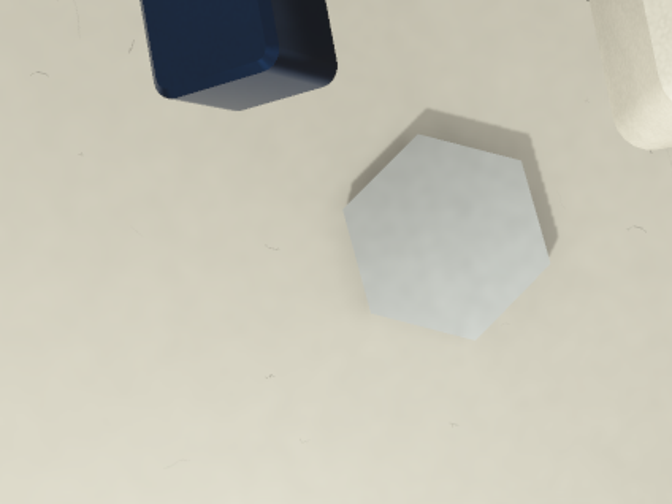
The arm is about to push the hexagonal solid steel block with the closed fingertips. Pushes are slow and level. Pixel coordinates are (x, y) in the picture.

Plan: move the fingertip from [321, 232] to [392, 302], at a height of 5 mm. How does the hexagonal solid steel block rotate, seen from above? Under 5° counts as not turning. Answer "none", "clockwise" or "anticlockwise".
anticlockwise
